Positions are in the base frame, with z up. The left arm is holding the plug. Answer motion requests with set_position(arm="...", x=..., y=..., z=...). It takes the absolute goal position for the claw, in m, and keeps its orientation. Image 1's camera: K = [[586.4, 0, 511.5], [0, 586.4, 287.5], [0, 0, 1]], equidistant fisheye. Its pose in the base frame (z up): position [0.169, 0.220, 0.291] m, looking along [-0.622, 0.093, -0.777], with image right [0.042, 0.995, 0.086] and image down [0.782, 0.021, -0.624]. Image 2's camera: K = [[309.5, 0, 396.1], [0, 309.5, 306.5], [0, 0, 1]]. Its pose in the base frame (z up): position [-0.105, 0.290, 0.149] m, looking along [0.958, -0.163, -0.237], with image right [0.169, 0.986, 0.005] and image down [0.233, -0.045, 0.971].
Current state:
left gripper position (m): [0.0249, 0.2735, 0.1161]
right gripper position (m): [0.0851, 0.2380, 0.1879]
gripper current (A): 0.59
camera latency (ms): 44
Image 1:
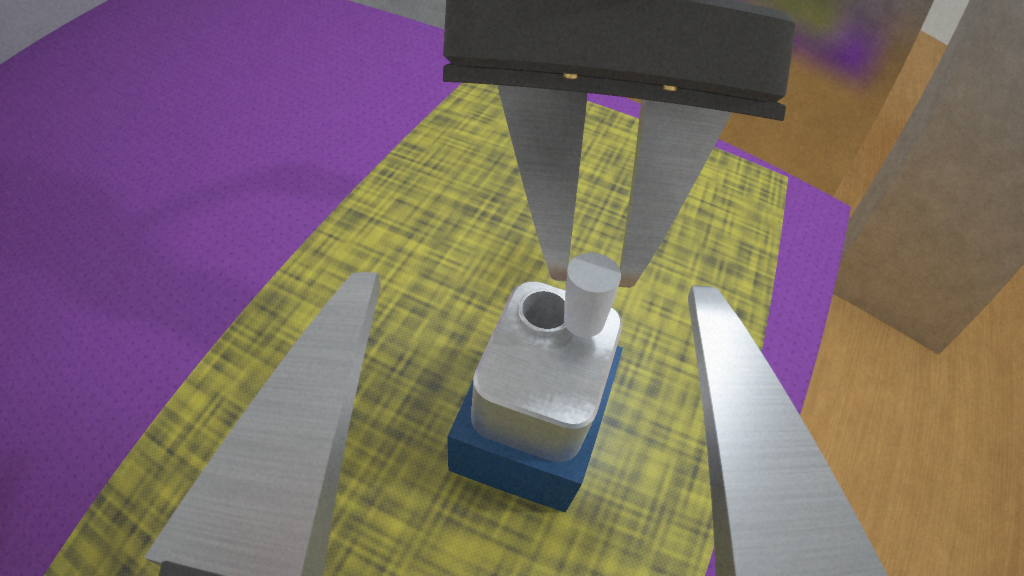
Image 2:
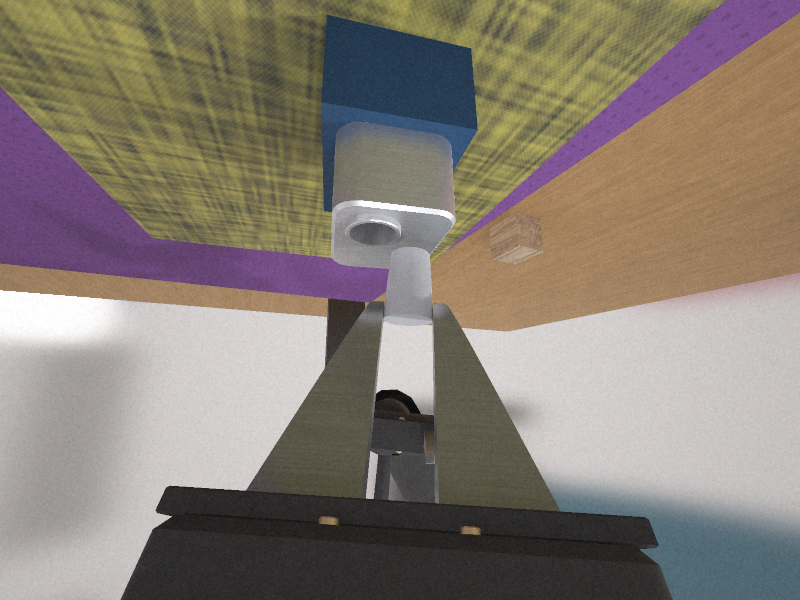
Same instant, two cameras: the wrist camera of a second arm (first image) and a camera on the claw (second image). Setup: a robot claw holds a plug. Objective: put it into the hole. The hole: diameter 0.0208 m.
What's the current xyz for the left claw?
[0.0249, 0.2735, 0.1161]
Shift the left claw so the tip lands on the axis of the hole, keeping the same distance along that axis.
set_position(arm="left", x=0.0143, y=0.2585, z=0.1161)
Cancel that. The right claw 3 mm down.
set_position(arm="right", x=0.0851, y=0.2380, z=0.1849)
